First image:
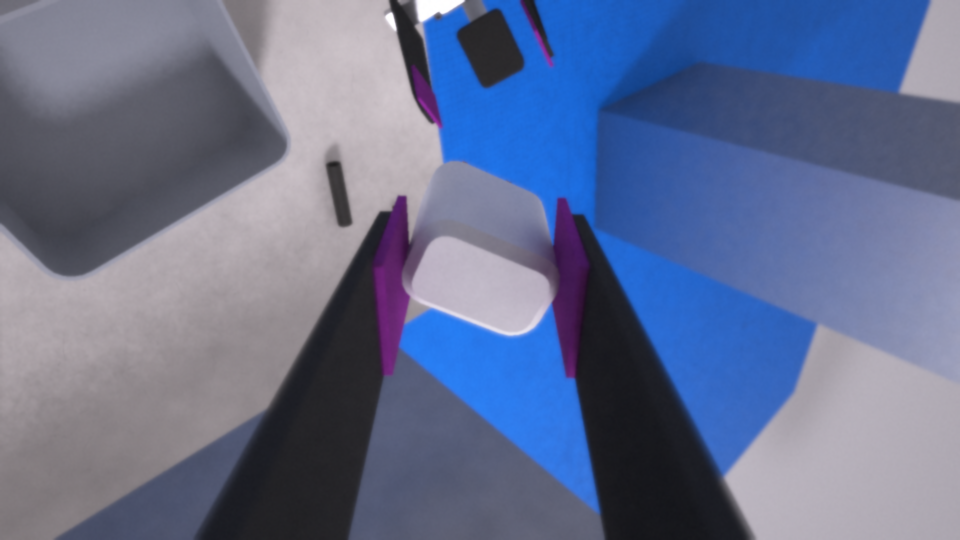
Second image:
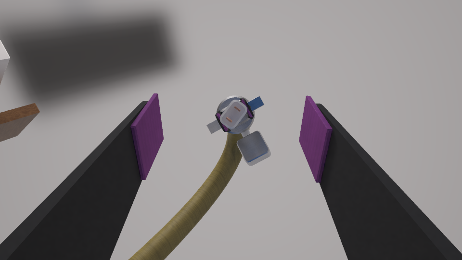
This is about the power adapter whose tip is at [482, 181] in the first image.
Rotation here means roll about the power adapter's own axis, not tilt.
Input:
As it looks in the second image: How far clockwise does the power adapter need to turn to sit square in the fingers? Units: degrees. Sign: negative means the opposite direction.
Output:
24
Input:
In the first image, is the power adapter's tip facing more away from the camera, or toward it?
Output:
Away
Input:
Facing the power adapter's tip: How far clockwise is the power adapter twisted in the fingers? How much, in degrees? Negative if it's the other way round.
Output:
-24
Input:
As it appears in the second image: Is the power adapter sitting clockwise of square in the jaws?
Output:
No
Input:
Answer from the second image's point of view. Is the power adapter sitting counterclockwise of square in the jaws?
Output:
Yes
